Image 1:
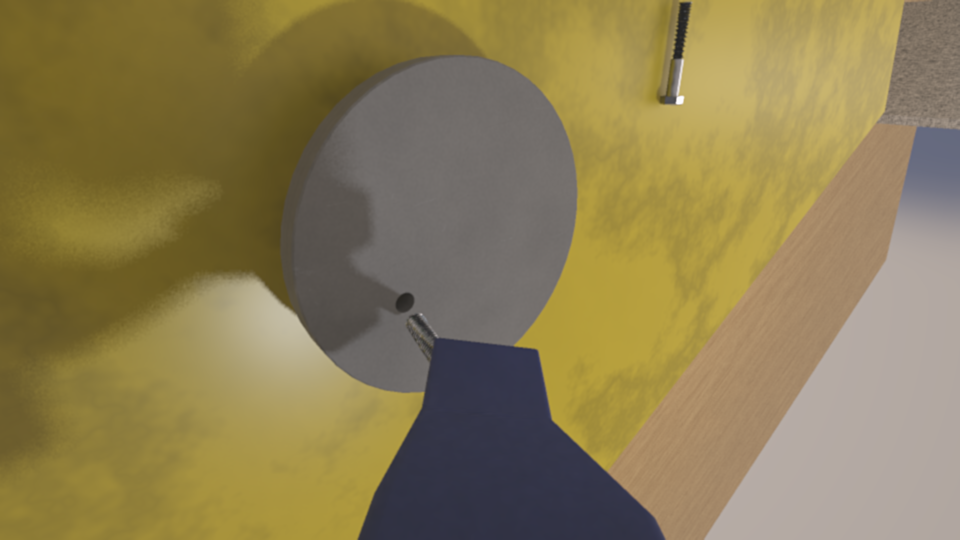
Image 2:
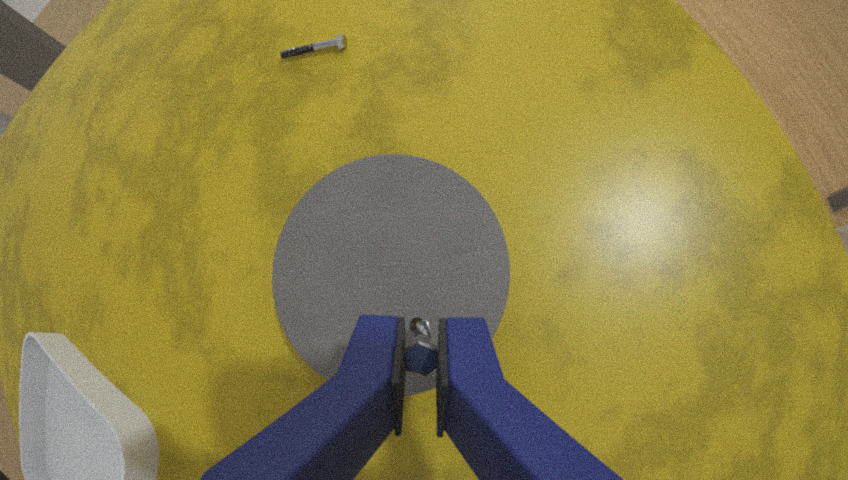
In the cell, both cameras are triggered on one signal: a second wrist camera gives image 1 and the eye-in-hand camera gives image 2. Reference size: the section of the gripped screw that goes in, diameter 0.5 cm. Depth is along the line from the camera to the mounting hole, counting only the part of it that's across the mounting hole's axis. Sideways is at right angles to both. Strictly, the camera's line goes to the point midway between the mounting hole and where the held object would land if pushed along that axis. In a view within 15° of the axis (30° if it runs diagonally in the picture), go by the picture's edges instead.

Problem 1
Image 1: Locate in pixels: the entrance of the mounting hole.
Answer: (405, 302)
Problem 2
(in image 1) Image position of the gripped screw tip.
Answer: (414, 321)
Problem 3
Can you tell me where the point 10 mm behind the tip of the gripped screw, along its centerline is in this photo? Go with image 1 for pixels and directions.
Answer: (430, 345)
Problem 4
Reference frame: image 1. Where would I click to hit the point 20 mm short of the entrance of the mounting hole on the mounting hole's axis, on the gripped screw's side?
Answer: (451, 335)
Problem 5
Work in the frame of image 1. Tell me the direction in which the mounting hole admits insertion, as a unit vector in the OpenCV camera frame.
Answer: [-0.62, -0.31, 0.72]
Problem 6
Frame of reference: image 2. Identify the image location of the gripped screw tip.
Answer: (422, 327)
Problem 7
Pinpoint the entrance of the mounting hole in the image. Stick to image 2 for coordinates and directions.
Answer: (417, 325)
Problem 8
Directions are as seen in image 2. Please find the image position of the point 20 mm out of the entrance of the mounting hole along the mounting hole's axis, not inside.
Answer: (405, 327)
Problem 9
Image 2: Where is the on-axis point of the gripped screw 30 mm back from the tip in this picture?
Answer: (421, 351)
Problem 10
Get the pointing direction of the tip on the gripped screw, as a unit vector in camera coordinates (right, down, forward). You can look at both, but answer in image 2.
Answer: [0.01, 0.02, 1.00]
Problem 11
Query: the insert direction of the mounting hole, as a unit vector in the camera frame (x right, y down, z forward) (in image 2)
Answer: [0.15, 0.19, 0.97]
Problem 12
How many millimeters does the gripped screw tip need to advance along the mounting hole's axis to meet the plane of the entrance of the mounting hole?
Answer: 5.0 mm
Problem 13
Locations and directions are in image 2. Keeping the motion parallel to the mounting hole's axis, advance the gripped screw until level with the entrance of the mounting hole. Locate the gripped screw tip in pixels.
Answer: (425, 326)
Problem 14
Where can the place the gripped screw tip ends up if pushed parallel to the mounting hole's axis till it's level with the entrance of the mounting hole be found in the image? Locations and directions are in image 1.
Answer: (404, 313)
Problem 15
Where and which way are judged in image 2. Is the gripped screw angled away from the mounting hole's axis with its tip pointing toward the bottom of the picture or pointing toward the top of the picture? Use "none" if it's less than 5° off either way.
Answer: Up
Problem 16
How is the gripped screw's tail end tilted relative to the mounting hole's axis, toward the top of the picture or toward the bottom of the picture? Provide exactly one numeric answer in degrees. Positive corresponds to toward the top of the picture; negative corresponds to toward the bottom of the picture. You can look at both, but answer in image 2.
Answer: -9.8
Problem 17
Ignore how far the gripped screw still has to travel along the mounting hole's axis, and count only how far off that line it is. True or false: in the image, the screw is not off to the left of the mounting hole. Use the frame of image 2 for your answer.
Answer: True
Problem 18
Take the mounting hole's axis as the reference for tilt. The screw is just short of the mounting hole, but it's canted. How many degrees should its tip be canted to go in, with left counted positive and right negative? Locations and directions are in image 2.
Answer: -8.0°
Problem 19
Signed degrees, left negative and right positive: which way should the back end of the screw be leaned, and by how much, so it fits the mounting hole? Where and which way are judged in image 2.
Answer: -8.0°
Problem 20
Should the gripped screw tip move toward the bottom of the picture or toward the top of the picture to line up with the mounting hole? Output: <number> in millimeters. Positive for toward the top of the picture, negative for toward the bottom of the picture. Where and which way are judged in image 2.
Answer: 0.4
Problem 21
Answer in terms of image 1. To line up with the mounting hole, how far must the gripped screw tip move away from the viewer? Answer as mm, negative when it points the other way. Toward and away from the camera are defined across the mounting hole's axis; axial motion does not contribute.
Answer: -1.7
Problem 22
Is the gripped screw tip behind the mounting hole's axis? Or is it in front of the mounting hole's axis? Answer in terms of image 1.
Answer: Behind
